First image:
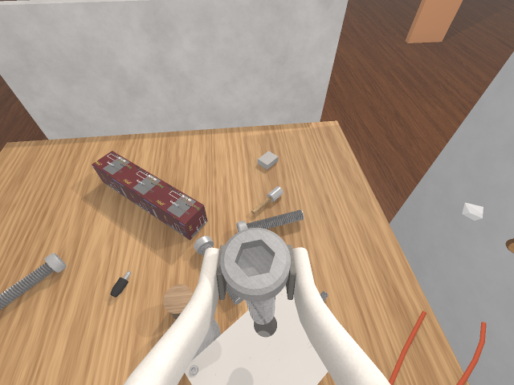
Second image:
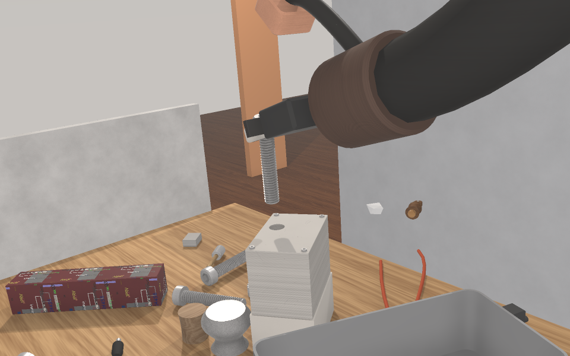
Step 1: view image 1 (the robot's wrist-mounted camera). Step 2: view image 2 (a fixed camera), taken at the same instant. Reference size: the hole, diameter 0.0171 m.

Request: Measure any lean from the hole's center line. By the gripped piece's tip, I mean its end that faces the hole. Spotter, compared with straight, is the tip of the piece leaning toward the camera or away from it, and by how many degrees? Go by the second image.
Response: Away from the camera, 6°

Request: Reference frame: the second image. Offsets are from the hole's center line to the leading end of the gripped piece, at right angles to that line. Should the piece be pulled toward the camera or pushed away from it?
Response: pushed

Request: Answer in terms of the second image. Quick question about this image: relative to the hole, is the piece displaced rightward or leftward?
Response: It's displaced leftward.

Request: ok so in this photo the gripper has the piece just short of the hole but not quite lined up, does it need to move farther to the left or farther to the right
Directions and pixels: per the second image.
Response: farther to the right
